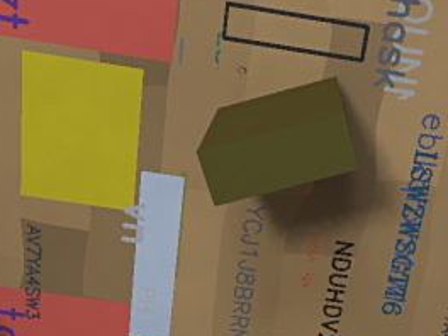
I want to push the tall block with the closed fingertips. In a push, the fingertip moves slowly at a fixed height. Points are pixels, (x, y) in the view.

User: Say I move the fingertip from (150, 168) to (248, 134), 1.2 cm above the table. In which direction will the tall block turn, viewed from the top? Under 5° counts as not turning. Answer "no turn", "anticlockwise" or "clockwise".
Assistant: no turn
